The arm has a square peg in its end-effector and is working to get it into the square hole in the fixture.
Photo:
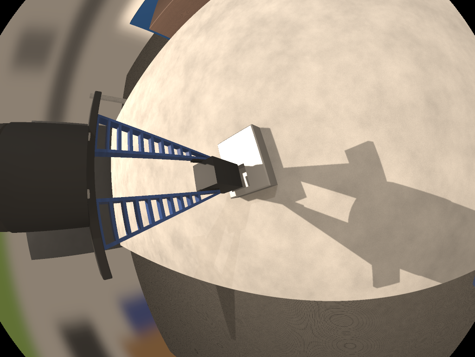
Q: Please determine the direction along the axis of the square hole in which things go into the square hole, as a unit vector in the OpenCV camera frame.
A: [0.61, -0.01, 0.79]
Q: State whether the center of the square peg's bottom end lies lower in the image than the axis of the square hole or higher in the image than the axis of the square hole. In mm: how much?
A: Lower, 1.3 mm
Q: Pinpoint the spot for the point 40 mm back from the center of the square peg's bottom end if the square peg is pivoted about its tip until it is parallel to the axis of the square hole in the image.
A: [204, 179]
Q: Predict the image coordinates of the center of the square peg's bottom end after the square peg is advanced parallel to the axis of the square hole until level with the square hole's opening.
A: [235, 179]
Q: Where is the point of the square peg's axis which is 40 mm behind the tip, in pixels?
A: [207, 174]
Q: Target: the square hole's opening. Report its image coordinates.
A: [237, 177]
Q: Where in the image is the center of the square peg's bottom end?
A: [230, 179]
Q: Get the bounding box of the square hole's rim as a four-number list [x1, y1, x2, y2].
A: [226, 163, 249, 192]
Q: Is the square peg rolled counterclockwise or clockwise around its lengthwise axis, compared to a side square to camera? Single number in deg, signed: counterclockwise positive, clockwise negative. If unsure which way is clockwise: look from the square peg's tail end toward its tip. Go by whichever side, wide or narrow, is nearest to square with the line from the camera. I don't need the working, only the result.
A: 28
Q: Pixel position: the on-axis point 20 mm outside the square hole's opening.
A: [226, 178]
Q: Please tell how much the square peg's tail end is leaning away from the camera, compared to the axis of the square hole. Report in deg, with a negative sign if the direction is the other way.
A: -5
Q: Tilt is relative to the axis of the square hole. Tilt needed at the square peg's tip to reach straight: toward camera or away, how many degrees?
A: Toward, 5°
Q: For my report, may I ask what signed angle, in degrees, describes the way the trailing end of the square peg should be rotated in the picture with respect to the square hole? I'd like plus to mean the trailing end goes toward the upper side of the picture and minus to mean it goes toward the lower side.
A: -7°
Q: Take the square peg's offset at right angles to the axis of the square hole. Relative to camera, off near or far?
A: Far
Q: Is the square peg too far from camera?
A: Yes
